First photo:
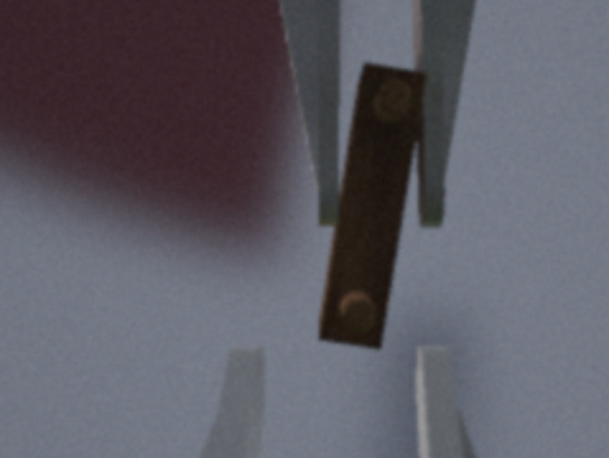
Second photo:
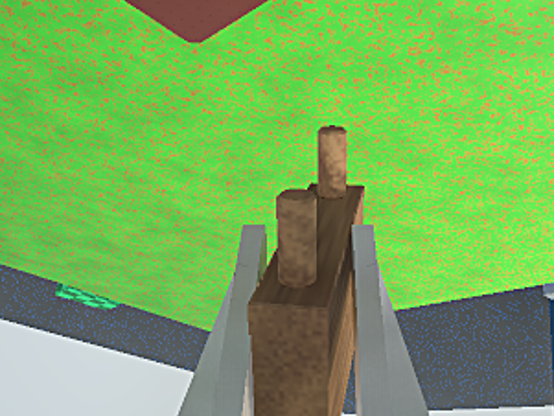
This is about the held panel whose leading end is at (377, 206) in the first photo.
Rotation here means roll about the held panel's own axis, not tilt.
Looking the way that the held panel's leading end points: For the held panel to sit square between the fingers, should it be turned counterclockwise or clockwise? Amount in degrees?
Clockwise, 9 degrees
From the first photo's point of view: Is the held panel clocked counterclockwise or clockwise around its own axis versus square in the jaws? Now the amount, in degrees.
Clockwise, 9 degrees
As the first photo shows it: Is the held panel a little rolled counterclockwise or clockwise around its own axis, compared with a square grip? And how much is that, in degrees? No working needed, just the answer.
Clockwise, 9 degrees
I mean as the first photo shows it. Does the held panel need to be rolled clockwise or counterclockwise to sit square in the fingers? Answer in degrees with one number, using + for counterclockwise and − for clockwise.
9
